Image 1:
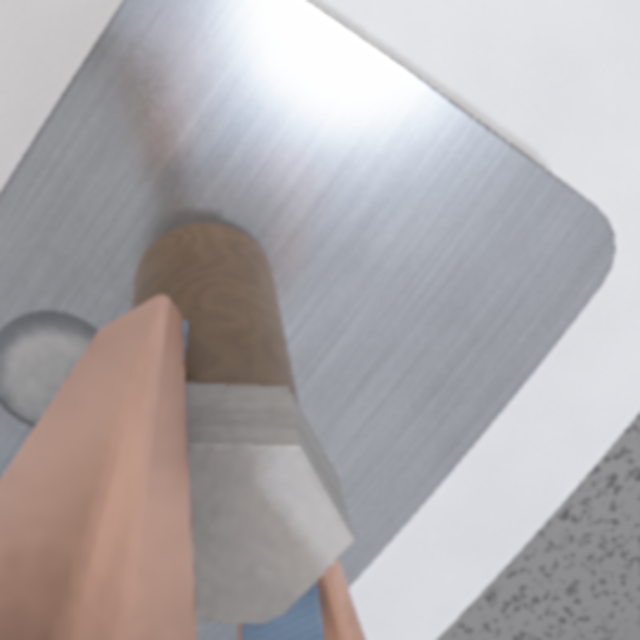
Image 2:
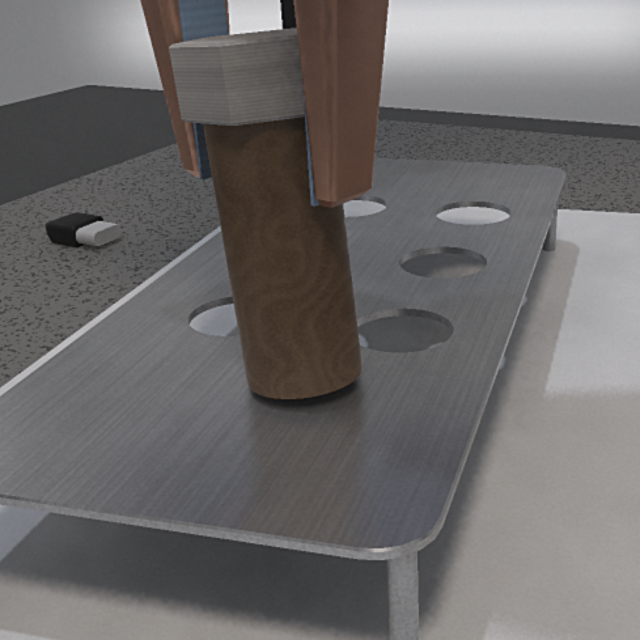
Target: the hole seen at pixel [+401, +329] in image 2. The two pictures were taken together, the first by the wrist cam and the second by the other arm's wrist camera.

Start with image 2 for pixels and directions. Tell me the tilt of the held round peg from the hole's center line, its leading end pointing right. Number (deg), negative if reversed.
4

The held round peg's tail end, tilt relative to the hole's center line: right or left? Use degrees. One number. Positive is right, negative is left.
-4

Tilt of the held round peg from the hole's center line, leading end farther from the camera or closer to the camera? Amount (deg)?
Closer, 4°

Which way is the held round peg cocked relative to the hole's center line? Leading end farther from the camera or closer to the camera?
Closer

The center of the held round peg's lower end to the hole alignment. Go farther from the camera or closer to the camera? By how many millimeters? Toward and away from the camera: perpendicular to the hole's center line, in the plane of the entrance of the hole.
Farther, 24 mm

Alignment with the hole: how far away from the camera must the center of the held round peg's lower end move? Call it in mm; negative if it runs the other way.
24

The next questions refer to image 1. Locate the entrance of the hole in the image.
(52, 372)

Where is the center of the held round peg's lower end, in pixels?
(204, 287)

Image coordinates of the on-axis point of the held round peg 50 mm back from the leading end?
(214, 459)

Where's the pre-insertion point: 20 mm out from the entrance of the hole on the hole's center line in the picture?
(34, 426)

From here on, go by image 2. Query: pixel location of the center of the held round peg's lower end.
(304, 373)

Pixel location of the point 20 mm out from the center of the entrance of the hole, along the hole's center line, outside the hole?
(399, 248)

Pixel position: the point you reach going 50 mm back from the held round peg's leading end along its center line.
(269, 128)

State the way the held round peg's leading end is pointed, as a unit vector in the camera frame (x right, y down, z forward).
[0.09, 0.92, 0.38]

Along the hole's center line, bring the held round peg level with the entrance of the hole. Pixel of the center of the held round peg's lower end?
(305, 383)

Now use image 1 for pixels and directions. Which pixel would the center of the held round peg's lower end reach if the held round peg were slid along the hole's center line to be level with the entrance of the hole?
(204, 282)
